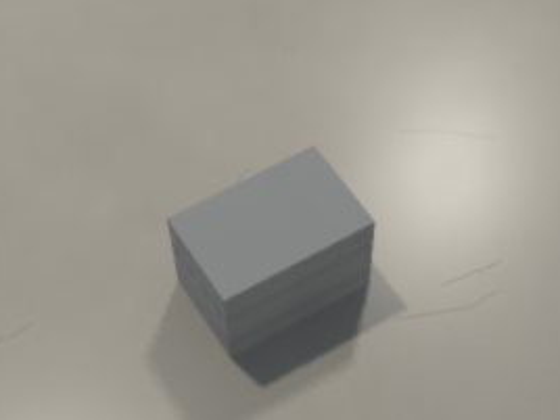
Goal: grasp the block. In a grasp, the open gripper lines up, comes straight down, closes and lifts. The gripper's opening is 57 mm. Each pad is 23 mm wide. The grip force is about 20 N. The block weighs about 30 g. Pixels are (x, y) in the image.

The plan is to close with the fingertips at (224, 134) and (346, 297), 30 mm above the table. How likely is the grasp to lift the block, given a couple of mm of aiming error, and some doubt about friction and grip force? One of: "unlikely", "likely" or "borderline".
borderline
